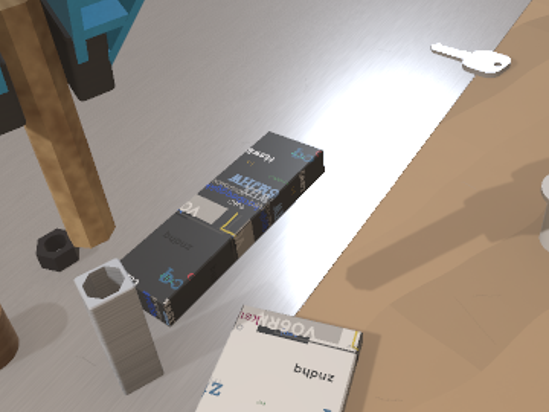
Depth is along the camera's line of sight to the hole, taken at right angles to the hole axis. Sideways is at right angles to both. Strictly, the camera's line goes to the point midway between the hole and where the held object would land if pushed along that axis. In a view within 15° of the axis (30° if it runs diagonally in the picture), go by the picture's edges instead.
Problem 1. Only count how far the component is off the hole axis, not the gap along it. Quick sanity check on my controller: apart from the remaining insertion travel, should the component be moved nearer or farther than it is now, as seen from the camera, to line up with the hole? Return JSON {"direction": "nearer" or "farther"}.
{"direction": "farther"}

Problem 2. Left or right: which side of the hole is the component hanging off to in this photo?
right

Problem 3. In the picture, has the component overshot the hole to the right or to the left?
It has overshot to the right.
